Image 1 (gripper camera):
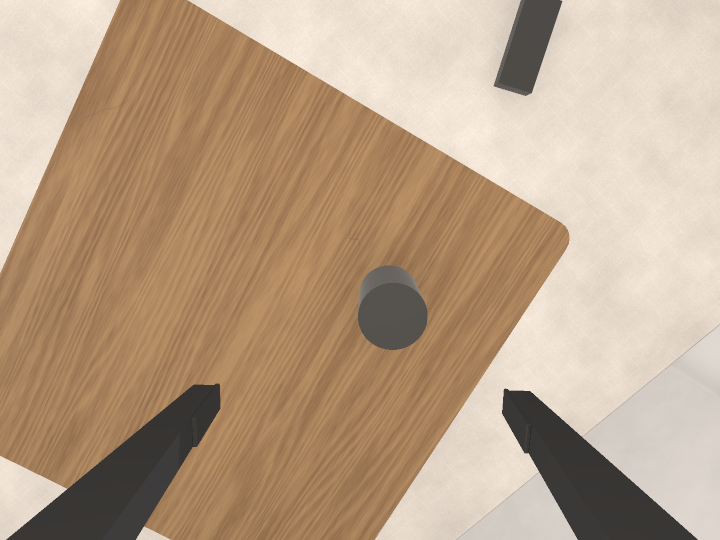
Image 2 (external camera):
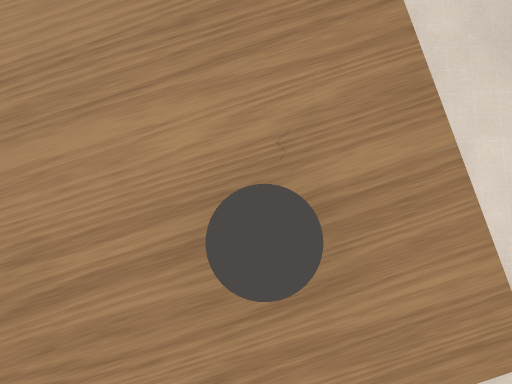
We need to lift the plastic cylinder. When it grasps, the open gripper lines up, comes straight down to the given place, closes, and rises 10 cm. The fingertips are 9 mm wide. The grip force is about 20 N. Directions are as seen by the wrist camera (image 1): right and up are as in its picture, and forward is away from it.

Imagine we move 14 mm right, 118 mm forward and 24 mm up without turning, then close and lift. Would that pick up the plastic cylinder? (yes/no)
yes

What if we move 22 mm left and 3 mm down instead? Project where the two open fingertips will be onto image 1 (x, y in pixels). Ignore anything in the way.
[156, 405] and [438, 410]

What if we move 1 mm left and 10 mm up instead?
[217, 367] and [499, 372]
